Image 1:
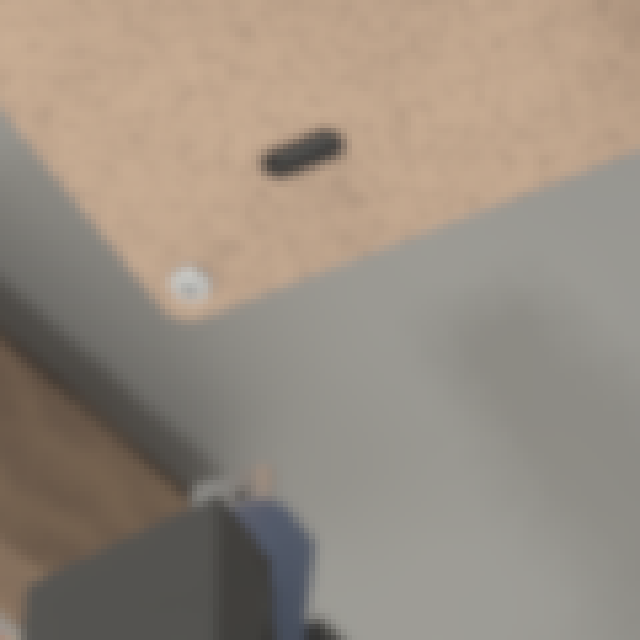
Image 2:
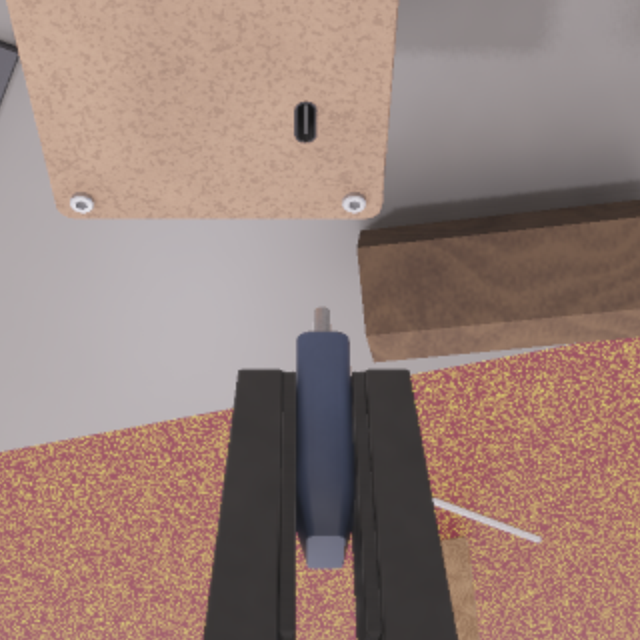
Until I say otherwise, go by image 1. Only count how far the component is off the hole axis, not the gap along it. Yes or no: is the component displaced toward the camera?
No

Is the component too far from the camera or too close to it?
Too far from the camera, by 4 mm.

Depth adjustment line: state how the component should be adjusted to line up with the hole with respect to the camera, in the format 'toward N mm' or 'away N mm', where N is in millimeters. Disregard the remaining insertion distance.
toward 4 mm

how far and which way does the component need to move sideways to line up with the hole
1 mm right

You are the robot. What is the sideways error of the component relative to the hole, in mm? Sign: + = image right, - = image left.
-1 mm

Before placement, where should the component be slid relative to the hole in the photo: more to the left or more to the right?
It should be slid more to the right.
